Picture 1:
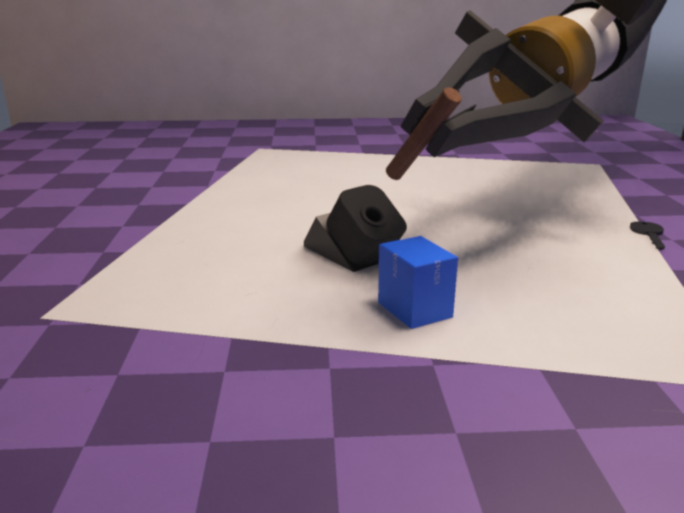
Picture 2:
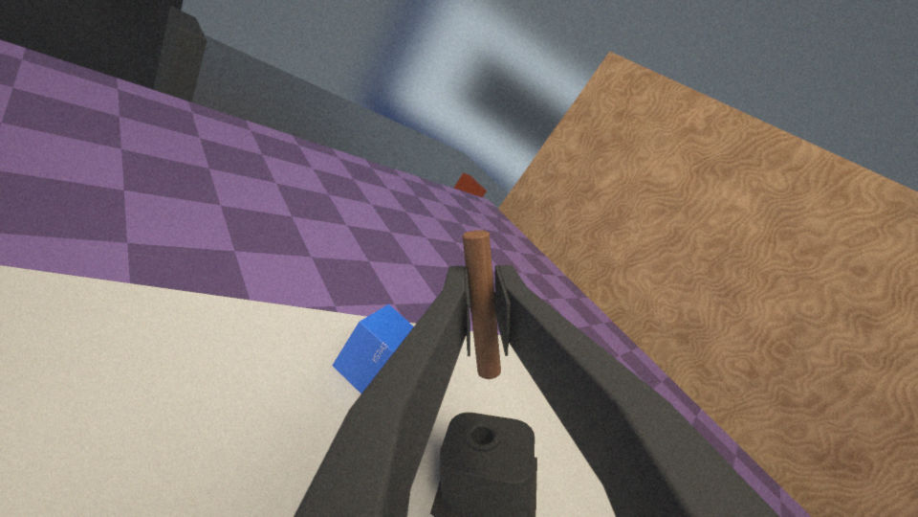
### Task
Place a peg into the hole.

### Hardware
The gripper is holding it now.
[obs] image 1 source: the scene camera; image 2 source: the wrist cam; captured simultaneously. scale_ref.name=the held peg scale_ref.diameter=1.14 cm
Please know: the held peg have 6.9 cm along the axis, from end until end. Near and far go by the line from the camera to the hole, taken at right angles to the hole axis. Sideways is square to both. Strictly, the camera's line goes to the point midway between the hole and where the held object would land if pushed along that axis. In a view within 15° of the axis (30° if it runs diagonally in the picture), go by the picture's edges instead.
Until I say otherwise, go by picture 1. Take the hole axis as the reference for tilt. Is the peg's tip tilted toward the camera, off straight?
No.

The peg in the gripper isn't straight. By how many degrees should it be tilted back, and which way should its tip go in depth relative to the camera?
2.1°, tip toward the camera

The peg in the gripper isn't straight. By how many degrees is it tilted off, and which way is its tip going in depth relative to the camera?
2.1°, tip away from the camera

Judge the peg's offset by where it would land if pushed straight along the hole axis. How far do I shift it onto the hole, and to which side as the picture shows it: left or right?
3.1 mm to the right

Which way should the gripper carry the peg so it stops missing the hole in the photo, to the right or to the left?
It should carry it to the right.

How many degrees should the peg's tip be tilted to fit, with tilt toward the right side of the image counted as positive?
5.0°

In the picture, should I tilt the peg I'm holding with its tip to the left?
No
